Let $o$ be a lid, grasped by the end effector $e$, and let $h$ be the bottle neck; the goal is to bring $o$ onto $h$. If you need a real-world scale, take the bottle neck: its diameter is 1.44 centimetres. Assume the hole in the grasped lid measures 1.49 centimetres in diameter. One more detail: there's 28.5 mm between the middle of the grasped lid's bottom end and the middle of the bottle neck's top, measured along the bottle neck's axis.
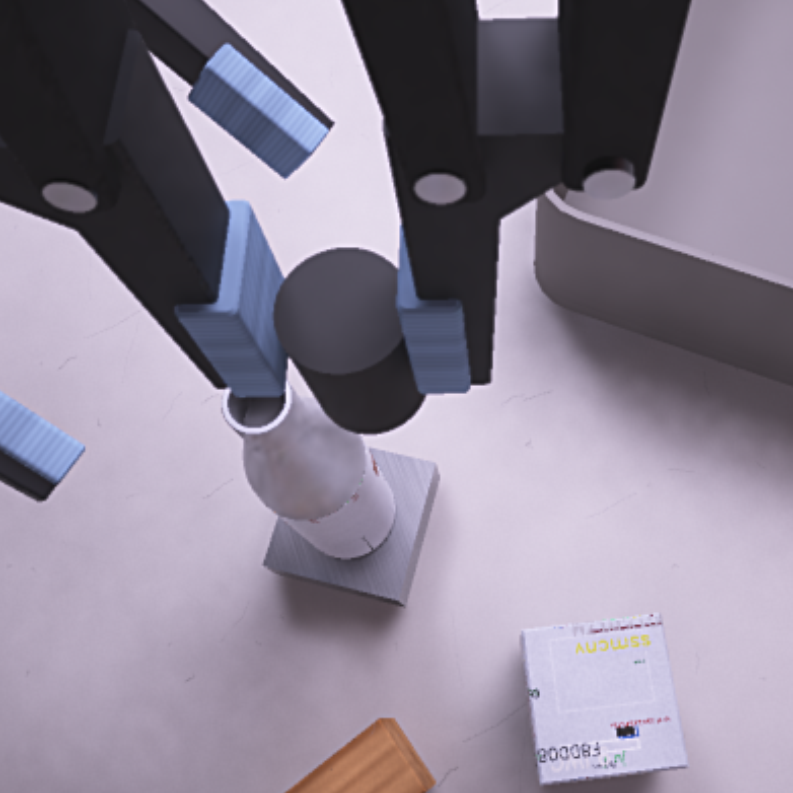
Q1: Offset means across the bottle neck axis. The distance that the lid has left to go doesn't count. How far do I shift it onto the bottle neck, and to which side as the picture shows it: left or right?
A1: 27.6 mm to the left

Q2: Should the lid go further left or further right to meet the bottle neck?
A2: left

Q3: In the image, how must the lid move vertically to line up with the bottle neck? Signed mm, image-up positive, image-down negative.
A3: +6.5 mm

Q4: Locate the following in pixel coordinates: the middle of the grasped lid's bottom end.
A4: (372, 380)

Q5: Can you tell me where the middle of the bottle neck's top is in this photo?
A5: (256, 399)

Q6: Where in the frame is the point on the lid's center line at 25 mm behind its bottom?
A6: (347, 320)

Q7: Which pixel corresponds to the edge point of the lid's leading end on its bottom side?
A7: (370, 435)

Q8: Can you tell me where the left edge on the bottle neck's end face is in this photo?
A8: (221, 400)

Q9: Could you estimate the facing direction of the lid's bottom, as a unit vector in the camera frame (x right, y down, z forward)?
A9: [0.04, 0.38, 0.92]

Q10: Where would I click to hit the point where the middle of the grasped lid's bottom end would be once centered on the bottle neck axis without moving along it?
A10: (212, 346)

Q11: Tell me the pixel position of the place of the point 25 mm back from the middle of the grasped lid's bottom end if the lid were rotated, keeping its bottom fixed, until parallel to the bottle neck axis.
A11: (347, 320)

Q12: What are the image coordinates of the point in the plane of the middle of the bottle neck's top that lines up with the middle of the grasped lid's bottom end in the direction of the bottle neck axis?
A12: (394, 429)
